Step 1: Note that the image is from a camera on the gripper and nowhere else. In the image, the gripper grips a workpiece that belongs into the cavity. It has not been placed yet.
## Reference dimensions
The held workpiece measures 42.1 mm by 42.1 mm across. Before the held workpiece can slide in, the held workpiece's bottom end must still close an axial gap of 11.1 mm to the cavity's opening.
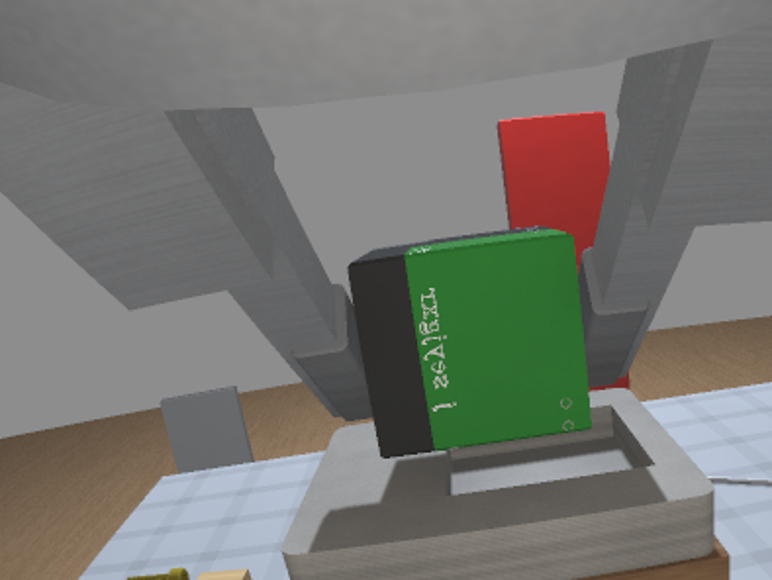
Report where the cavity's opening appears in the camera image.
(539, 444)

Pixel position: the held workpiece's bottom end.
(482, 413)

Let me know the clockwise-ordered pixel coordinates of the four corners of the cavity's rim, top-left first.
(446, 428), (610, 404), (655, 465), (445, 496)

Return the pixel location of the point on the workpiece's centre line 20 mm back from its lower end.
(470, 326)

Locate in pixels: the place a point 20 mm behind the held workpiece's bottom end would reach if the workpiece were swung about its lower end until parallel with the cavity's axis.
(470, 326)

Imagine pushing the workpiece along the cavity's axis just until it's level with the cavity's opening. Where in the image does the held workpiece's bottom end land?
(488, 459)

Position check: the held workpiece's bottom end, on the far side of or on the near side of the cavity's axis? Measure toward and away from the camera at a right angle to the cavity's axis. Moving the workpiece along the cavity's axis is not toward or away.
near side

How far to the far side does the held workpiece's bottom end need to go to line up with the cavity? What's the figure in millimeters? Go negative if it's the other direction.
+5.4

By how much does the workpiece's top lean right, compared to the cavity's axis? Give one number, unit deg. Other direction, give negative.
0
